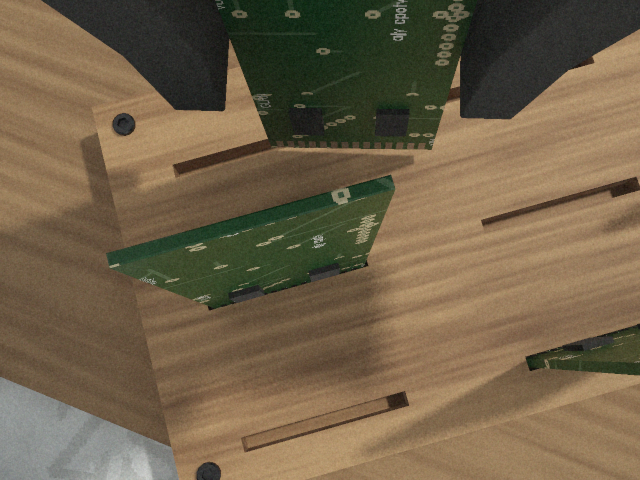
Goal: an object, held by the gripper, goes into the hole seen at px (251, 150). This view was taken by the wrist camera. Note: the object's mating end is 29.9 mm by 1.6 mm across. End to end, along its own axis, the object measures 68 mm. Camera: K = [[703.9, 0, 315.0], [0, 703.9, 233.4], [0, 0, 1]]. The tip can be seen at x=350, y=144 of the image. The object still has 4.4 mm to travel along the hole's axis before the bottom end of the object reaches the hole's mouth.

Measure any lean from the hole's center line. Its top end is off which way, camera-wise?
Away from the camera.
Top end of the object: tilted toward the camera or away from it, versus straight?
Away
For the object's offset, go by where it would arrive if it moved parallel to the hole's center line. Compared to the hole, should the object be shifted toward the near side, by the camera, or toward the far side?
Toward the far side, 3.0 mm.
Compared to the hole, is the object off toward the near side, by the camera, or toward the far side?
Toward the near side, 3.0 mm.
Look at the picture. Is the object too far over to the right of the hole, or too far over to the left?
right
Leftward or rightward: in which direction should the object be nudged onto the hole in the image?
Leftward
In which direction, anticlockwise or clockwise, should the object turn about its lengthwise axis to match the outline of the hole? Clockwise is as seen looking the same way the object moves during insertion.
anticlockwise
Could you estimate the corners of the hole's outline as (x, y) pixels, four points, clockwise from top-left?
x=172, y=164, x=326, y=122, x=330, y=135, x=175, y=177
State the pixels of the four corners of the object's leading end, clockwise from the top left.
x=271, y=139, x=431, y=141, x=431, y=150, x=271, y=147
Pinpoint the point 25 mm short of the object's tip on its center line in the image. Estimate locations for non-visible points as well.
x=348, y=91
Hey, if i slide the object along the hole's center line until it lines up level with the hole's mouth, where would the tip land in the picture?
x=350, y=151
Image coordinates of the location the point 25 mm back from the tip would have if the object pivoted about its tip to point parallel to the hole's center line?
x=356, y=97
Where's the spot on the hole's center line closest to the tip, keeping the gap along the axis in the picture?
x=248, y=143
